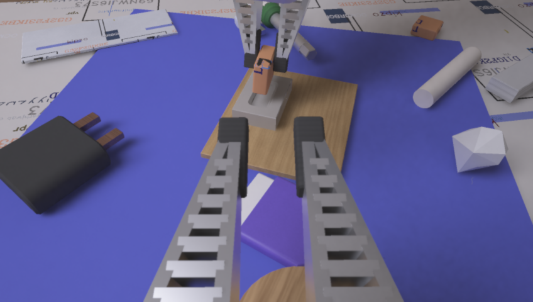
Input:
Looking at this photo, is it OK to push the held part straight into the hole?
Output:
No. Tilt the held part's back end 3.4° left, pivoting on its lower end. Twist it 4.5° clockwise, as seen from its back end. Then push it straight in.
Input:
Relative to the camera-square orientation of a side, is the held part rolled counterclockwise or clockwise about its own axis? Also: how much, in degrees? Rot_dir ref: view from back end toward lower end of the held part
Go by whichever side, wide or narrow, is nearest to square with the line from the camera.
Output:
9.0° clockwise
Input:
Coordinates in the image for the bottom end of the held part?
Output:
x=263, y=83
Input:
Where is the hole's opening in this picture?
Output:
x=263, y=93
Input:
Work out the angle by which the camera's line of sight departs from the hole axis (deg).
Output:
51.8
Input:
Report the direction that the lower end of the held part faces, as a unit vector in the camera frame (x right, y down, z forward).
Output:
[-0.08, 0.66, 0.75]
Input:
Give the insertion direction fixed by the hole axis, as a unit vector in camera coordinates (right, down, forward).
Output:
[-0.02, 0.68, 0.74]
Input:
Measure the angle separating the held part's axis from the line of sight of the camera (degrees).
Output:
52.5
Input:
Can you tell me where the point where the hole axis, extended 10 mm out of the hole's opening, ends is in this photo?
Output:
x=263, y=79
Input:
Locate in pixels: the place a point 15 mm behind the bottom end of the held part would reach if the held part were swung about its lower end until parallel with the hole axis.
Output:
x=263, y=62
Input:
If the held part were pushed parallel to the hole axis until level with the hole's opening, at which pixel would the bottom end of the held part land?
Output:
x=263, y=92
